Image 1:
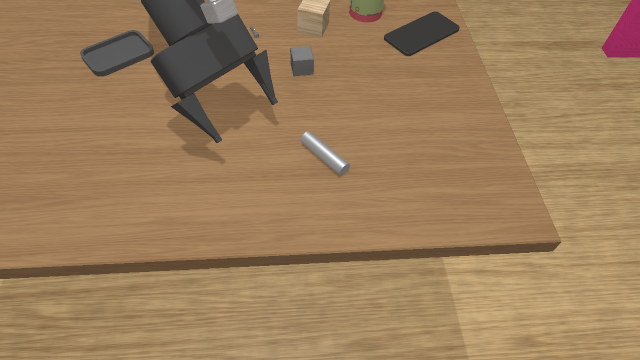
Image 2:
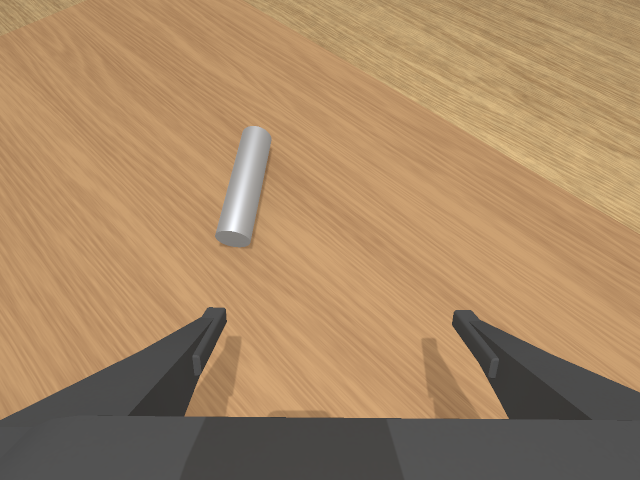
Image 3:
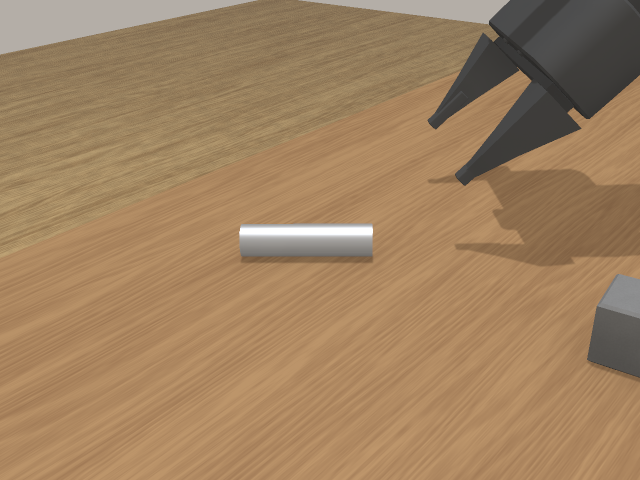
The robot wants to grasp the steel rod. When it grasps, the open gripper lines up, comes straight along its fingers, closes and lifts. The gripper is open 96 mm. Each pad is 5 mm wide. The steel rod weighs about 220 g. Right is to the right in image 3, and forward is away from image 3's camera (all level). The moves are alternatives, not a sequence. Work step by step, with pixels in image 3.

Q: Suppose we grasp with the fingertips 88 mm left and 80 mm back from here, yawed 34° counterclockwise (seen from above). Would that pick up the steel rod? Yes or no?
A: Open fingertips: (269, 178) and (365, 233)
Their height above the table: 45 mm
Way in: clear.
Between the pads: nothing. They close 32 mm short of it.
Answer: No

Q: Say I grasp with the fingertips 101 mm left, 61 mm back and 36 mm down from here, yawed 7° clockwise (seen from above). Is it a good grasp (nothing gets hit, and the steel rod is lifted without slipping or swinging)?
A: Open fingertips: (286, 281) and (304, 209)
Their height above the table: 9 mm
Way in: clear.
The fingers overlap it by 18 mm from their tips.
Width at the pads: 20 mm
Once gripped, the pads press on it head-on.
Weight: about 220 g
Center of mass: (306, 240)
The pads can hold that.
Answer: Yes.
